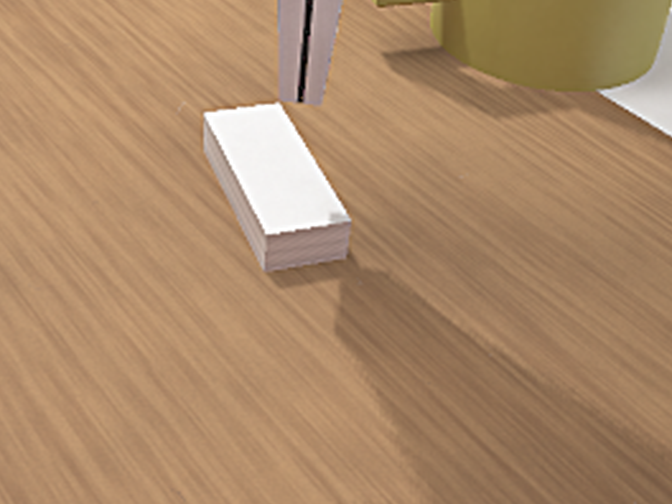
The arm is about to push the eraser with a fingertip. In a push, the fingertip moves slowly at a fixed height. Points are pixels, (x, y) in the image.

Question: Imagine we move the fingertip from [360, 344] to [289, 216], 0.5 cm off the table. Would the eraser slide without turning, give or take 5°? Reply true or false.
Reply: true
